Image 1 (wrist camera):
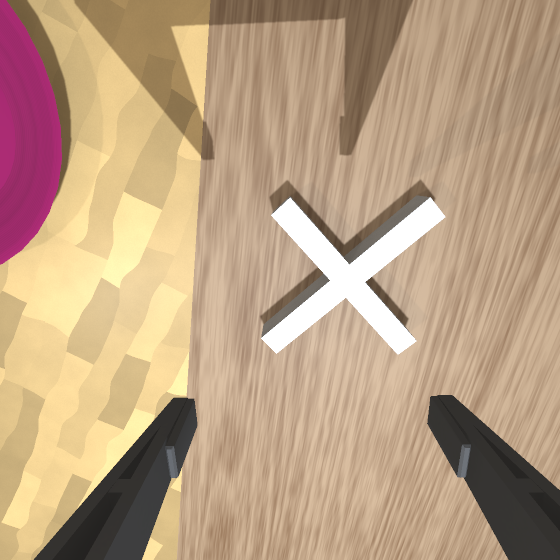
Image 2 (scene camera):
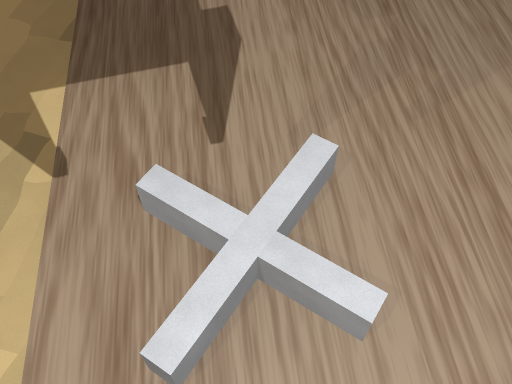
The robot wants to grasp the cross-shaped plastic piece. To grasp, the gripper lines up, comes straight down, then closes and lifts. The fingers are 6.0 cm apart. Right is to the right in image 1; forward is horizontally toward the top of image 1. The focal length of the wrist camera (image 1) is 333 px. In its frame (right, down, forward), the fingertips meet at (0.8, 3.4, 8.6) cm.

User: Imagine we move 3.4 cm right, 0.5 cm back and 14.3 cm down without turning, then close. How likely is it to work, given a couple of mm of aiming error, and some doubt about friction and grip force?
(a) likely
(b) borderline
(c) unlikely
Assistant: a

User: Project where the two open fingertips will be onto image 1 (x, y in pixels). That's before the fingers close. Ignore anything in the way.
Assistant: (303, 277) and (392, 275)

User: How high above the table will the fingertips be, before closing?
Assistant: 1.5 cm

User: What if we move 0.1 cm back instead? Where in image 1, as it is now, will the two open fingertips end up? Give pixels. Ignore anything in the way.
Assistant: (196, 414) and (427, 412)

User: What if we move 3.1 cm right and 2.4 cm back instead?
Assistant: (312, 484) and (531, 484)

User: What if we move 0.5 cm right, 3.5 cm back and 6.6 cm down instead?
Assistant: (248, 381) and (373, 379)

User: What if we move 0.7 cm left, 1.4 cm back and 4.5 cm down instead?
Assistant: (210, 364) and (359, 362)

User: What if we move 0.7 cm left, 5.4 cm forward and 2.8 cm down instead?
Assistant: (185, 193) and (389, 186)

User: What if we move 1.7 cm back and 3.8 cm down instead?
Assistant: (227, 382) and (383, 381)

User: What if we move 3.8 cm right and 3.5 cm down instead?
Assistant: (326, 347) and (496, 345)
